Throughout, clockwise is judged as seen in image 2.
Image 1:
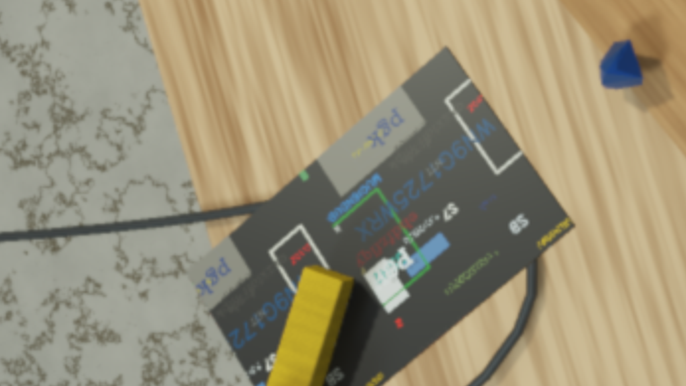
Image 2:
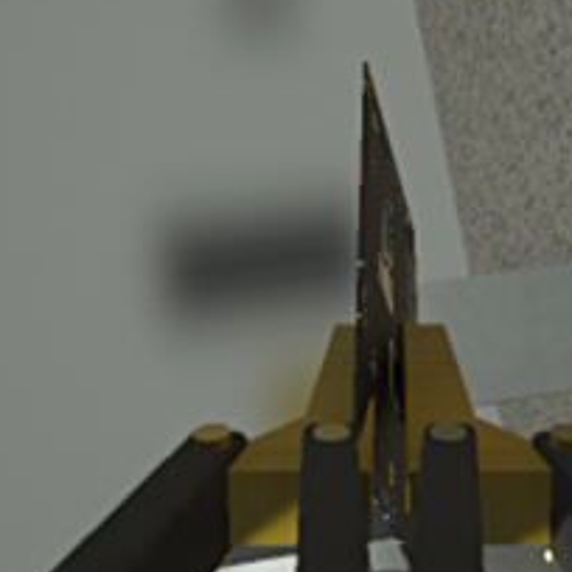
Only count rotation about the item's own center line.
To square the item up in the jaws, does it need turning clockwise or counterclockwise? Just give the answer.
clockwise
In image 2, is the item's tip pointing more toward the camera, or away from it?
away
